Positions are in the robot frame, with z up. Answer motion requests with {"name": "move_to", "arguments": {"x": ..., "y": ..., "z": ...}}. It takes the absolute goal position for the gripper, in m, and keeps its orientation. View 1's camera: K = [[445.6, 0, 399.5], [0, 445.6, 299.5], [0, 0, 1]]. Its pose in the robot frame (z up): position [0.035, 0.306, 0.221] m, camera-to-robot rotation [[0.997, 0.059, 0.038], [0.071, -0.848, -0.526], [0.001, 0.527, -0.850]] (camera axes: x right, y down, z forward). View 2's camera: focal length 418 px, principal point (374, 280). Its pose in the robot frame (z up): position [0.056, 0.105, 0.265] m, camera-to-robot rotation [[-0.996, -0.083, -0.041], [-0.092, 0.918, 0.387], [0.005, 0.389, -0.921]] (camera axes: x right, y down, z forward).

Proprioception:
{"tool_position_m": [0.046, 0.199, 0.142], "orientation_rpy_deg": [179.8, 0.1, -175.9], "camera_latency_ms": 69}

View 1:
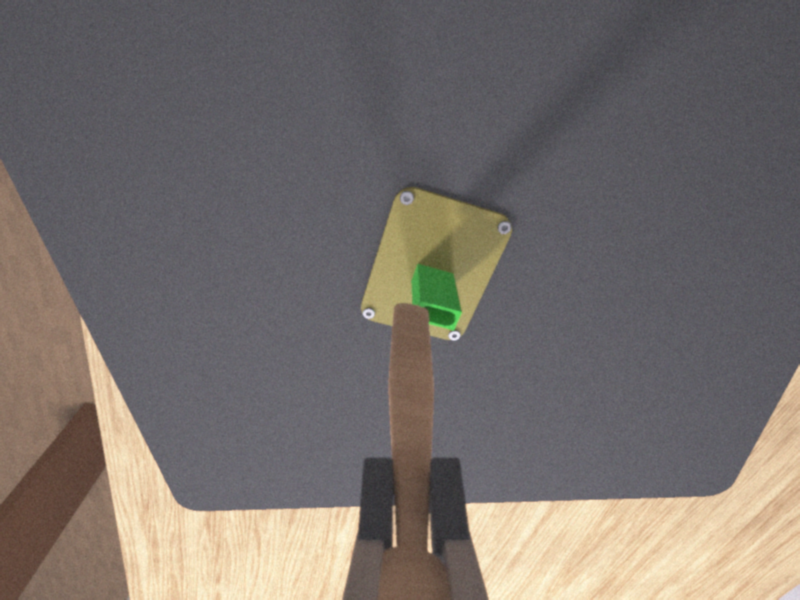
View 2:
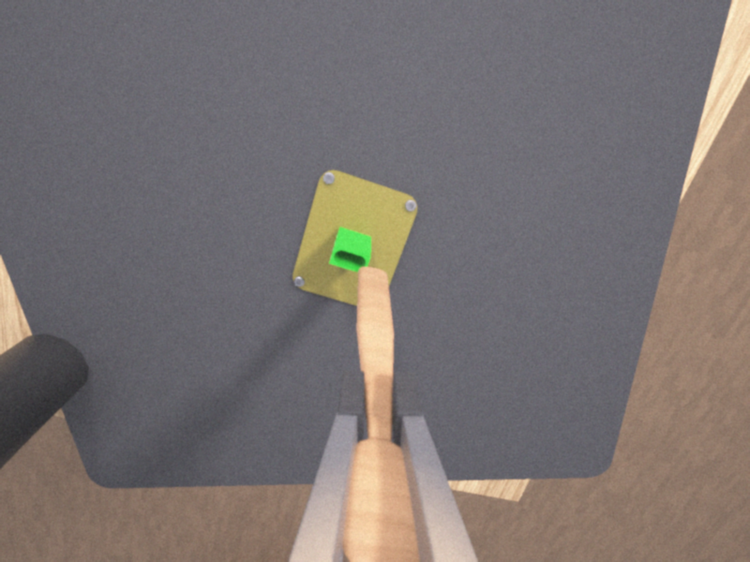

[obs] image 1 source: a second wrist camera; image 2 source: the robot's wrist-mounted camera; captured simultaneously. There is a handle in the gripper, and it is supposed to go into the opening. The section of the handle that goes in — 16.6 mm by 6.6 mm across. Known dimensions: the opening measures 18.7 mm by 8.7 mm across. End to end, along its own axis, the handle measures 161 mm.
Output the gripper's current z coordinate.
0.142

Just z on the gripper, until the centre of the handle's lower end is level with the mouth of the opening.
{"name": "move_to", "arguments": {"x": 0.046, "y": 0.199, "z": 0.141}}

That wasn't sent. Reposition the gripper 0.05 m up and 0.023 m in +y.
{"name": "move_to", "arguments": {"x": 0.046, "y": 0.222, "z": 0.192}}
